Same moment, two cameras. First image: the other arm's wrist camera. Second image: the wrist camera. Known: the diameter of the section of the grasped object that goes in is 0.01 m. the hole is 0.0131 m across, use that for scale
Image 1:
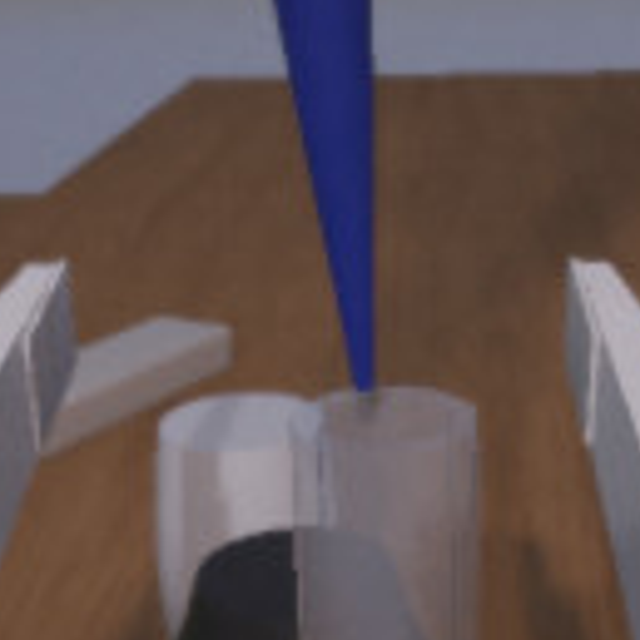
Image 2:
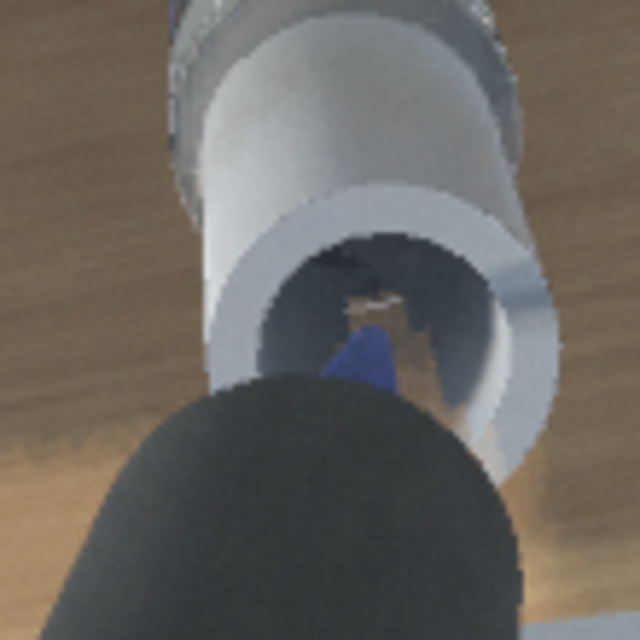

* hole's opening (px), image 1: (383, 418)
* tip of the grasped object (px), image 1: (365, 386)
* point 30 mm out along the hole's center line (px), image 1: (375, 110)
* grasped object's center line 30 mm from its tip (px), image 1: (331, 80)
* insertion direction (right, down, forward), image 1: [0.02, 0.97, 0.25]
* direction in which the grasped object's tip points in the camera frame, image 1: [0.08, 0.94, 0.33]
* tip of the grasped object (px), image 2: (371, 345)
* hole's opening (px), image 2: (383, 357)
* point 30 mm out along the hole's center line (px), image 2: (414, 534)
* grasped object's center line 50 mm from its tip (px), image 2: (295, 618)
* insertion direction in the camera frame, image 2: [0.00, -0.36, 0.93]
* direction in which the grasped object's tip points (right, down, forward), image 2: [0.10, -0.32, 0.94]
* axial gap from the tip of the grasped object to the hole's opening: 3 mm
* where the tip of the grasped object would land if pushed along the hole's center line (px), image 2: (368, 327)
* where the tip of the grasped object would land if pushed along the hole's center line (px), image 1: (366, 420)
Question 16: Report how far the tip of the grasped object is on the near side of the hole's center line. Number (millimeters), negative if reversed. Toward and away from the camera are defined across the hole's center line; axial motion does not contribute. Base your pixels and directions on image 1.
0
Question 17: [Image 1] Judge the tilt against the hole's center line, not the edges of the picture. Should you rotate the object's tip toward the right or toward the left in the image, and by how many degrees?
Toward the left, 4°
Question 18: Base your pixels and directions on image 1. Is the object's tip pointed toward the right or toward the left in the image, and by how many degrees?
Toward the right, 4°
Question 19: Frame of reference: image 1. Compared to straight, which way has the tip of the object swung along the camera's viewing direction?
Away from the camera
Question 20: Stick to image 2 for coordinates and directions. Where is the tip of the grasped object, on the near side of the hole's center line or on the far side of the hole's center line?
near side
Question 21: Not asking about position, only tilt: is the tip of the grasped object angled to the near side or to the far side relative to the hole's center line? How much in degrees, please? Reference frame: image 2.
far side, 4°
